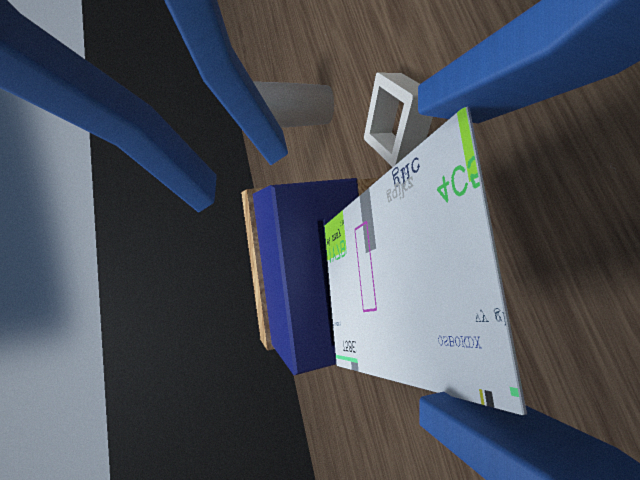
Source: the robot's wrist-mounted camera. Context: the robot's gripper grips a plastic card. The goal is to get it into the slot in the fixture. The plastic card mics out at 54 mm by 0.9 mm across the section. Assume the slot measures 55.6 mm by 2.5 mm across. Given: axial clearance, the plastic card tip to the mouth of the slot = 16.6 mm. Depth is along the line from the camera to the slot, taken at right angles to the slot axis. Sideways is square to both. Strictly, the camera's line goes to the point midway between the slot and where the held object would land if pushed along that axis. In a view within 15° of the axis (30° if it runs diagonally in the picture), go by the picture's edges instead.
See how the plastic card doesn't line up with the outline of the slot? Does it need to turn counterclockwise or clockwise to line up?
counterclockwise
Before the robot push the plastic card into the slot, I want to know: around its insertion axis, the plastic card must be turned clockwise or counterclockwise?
Counterclockwise
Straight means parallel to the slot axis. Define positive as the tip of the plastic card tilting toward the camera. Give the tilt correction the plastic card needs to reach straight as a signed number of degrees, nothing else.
8
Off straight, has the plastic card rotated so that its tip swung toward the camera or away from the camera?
Away from the camera
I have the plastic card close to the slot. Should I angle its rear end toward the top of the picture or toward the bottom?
Bottom
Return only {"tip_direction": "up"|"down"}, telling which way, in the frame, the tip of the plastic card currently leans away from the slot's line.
{"tip_direction": "down"}
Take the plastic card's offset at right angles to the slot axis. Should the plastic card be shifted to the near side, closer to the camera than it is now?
No
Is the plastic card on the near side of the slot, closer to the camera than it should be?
Yes
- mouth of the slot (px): (328, 283)
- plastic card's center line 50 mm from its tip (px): (393, 275)
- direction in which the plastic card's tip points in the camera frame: [-0.30, 0.23, 0.93]
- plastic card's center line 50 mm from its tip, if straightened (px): (402, 325)
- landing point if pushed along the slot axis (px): (317, 286)
